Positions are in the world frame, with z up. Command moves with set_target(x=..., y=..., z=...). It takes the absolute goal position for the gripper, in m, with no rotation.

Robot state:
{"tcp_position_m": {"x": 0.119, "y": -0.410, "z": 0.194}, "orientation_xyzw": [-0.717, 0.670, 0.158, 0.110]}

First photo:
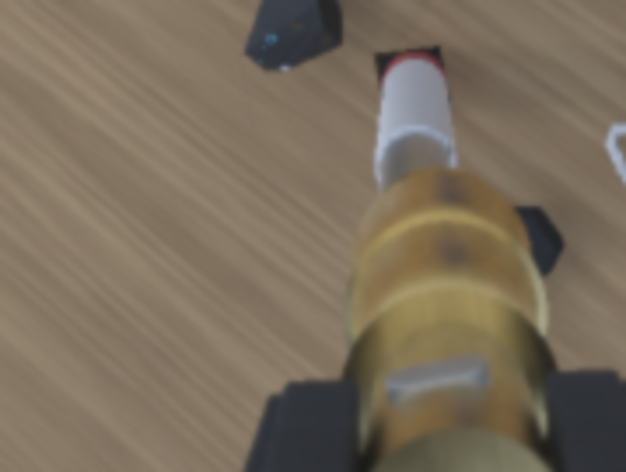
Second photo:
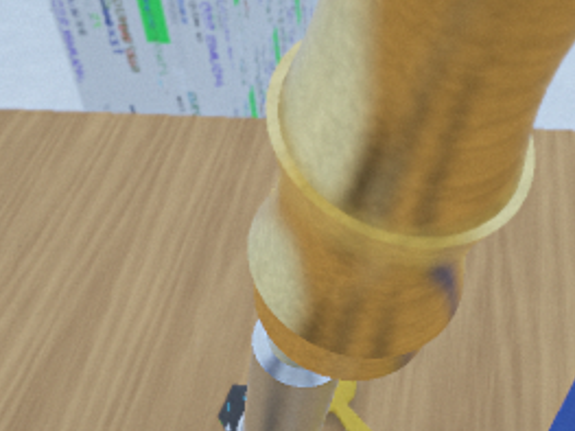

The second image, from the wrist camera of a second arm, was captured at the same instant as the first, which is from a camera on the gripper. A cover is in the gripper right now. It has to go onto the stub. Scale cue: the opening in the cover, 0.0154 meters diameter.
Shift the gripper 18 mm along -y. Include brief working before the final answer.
Now at {"x": 0.119, "y": -0.410, "z": 0.194}
Move by {"x": 0.000, "y": -0.018, "z": 0.000}
x: 0.119 + 0.000 = 0.119
y: -0.410 - 0.018 = -0.428
z: 0.194 + 0.000 = 0.194
=> set_target(x=0.119, y=-0.428, z=0.194)
